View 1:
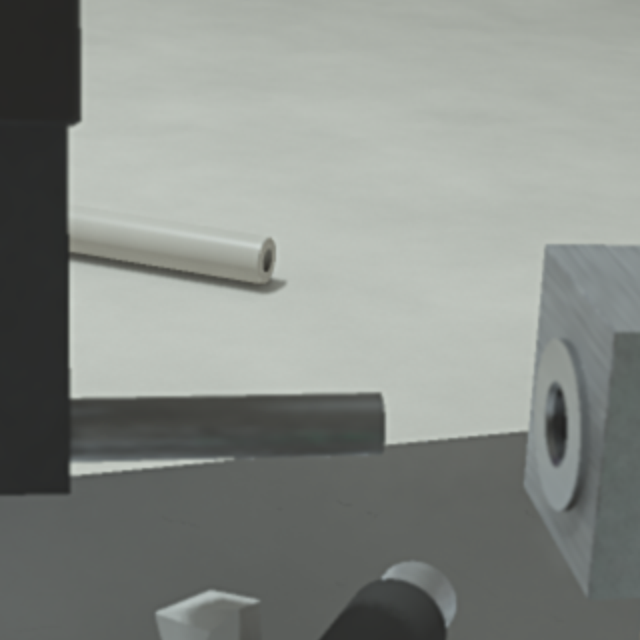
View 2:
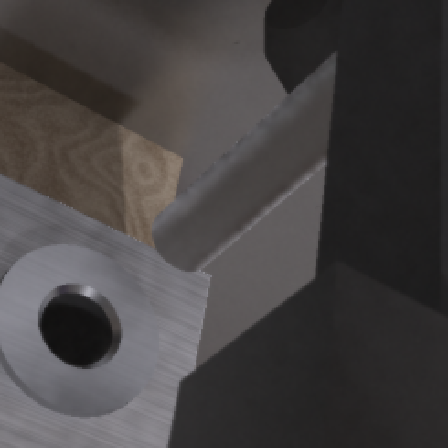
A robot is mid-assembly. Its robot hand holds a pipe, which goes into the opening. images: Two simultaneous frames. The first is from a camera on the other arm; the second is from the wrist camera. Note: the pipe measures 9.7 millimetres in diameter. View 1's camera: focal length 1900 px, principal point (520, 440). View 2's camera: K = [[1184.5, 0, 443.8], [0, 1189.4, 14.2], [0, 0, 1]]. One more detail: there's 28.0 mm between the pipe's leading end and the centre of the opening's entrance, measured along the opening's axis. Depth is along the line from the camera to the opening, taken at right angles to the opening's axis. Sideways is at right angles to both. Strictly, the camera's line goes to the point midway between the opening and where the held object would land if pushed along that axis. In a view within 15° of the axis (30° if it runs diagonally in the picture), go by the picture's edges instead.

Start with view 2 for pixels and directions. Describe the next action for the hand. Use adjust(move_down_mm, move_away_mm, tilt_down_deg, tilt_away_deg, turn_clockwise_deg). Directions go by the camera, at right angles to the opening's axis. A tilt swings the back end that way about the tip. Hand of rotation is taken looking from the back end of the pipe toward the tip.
adjust(-0.4, 0.7, 0, 0, 0)
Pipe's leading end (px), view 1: (380, 423)
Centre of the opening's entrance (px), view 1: (556, 424)
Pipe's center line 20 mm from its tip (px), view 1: (249, 426)
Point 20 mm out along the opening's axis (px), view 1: (431, 427)
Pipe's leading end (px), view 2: (182, 239)
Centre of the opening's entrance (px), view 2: (80, 325)
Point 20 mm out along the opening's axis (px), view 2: (152, 262)
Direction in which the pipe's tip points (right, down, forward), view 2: [-0.66, 0.57, 0.49]
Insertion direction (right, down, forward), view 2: [-0.66, 0.57, 0.49]
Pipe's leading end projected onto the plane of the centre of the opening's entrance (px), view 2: (79, 330)
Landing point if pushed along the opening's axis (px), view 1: (556, 419)

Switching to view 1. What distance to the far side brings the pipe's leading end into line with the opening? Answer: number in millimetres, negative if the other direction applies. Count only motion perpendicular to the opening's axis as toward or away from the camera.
0.3
